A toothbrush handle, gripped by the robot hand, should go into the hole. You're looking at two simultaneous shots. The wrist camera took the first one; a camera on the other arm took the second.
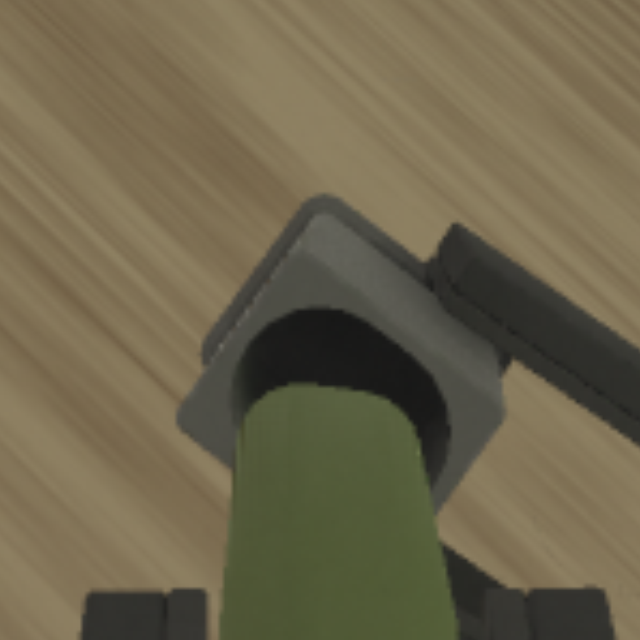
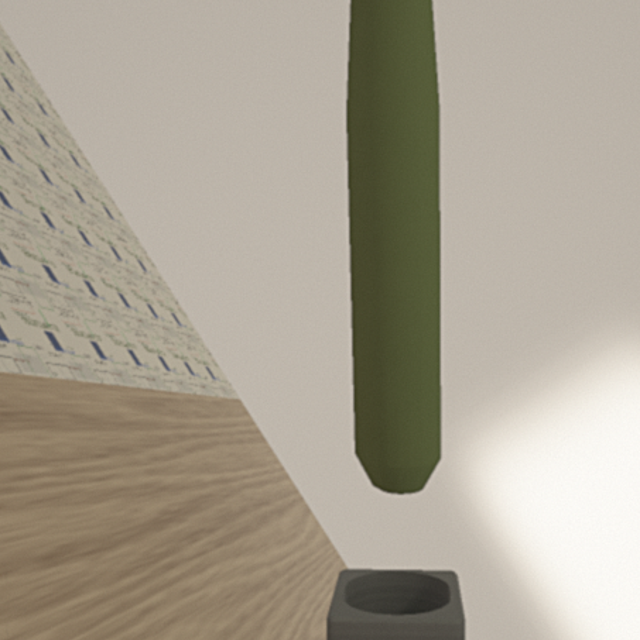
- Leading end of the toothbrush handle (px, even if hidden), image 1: [327, 442]
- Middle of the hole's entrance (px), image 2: [397, 591]
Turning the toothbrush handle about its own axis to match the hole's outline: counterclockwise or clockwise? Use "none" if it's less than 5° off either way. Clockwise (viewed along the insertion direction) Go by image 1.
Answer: Clockwise
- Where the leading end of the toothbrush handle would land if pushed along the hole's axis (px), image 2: [397, 590]
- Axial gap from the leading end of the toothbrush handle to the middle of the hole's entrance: 13.4 mm
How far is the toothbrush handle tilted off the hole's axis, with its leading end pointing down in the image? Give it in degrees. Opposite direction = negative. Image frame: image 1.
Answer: -4
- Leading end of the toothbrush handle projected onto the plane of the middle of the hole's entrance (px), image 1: [335, 412]
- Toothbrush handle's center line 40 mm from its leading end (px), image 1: [337, 615]
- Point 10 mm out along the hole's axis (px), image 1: [334, 437]
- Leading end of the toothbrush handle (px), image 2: [397, 485]
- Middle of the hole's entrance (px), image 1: [339, 415]
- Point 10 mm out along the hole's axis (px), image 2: [397, 513]
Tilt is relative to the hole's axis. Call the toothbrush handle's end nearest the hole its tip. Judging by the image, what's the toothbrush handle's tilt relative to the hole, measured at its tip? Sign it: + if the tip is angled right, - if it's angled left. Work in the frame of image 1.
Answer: -3°
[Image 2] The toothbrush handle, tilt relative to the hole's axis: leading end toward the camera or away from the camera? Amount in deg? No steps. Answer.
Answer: Away, 5°
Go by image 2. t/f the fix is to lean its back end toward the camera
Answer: false
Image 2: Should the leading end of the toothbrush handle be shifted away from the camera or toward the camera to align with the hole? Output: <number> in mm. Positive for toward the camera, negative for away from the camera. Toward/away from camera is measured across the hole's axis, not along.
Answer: 0.4
